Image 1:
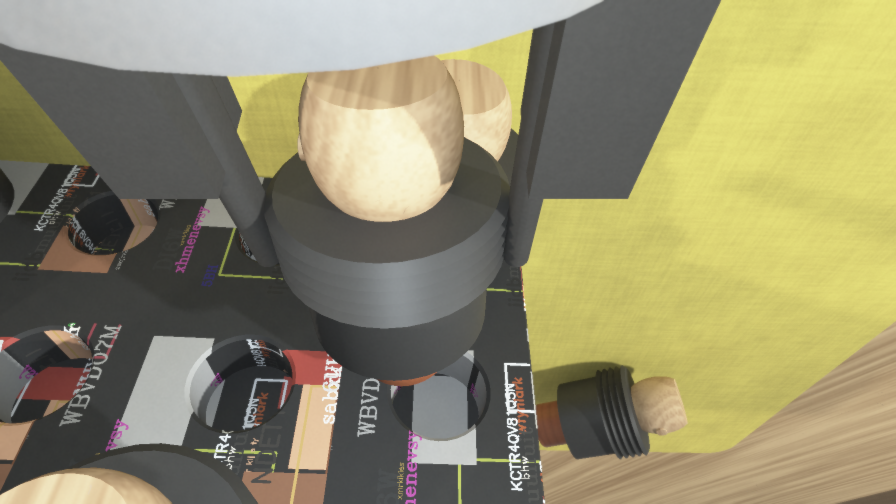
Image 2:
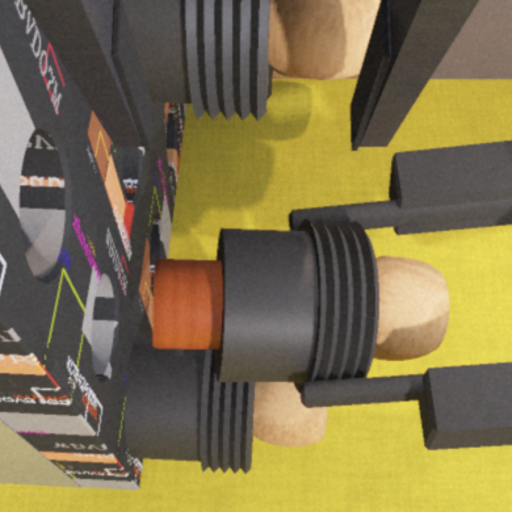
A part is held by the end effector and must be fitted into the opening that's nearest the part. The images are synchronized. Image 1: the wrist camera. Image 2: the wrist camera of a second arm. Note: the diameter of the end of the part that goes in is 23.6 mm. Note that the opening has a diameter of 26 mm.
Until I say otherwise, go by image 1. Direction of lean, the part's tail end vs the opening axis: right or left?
Left

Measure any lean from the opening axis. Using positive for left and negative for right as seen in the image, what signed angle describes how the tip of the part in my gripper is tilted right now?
-5.3°

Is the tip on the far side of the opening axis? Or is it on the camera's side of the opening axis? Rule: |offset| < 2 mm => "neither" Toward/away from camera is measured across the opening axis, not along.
Far side

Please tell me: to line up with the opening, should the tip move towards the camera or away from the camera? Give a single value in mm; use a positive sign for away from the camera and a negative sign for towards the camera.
-5.8

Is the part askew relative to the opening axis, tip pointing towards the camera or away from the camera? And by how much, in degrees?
6.4 degrees towards

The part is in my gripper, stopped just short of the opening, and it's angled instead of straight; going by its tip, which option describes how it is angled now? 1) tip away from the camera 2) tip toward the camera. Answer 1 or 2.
2

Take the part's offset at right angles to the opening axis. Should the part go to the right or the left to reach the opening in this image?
The right
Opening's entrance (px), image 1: (439, 389)
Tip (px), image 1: (404, 348)
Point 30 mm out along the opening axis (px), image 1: (448, 333)
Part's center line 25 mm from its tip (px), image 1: (397, 284)
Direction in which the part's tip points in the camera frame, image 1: [0.00, 0.71, 0.70]
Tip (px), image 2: (154, 303)
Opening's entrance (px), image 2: (106, 326)
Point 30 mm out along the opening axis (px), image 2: (226, 332)
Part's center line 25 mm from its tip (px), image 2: (248, 305)
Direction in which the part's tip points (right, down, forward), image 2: [-0.99, -0.02, -0.12]
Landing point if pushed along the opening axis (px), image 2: (116, 301)
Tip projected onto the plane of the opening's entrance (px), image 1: (403, 365)

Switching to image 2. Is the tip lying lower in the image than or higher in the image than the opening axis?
Higher

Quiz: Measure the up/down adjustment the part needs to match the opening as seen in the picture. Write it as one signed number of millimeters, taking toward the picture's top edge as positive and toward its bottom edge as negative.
-6.4 mm

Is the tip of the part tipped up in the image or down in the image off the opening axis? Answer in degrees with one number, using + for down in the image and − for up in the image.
1.7

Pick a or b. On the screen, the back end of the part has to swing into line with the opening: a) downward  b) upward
a
